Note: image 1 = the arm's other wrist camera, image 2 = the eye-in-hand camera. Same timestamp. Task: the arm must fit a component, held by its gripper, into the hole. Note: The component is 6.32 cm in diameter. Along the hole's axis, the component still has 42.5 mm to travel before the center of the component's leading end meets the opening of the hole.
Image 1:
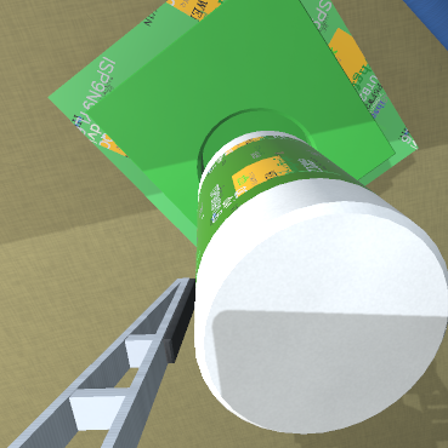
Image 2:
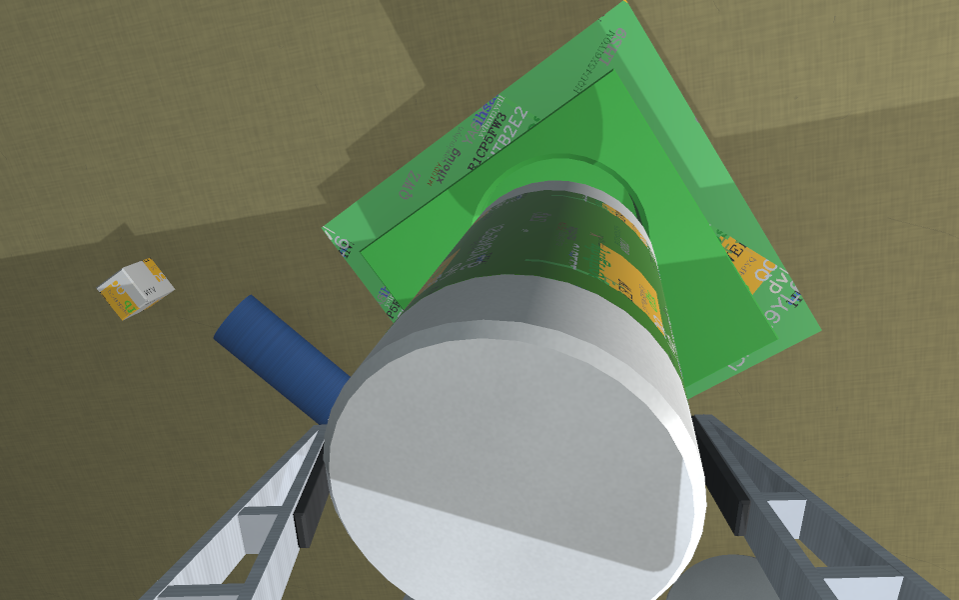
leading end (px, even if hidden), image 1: x=266, y=196
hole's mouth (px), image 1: x=259, y=169
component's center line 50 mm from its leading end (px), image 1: x=287, y=237
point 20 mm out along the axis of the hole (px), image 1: x=262, y=181
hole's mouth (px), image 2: x=558, y=244
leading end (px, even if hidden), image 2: x=555, y=276
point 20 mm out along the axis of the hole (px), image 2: x=557, y=257
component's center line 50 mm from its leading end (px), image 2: x=539, y=346
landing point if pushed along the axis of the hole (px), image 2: x=557, y=246
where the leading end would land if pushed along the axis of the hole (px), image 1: x=259, y=168

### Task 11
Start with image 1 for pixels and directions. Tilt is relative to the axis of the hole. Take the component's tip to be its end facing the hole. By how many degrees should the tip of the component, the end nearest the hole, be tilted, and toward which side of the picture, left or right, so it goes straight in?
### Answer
4° to the right

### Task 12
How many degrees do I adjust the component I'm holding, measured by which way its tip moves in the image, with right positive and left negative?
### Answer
4°

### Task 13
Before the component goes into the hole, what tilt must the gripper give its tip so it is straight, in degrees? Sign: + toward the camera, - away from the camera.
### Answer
+4°

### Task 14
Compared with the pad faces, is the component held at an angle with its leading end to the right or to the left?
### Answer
left

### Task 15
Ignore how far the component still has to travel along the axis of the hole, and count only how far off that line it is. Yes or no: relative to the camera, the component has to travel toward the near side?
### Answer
No

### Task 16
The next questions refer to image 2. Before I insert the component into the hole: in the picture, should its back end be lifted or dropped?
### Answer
Lifted

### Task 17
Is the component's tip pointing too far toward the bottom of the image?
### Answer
No
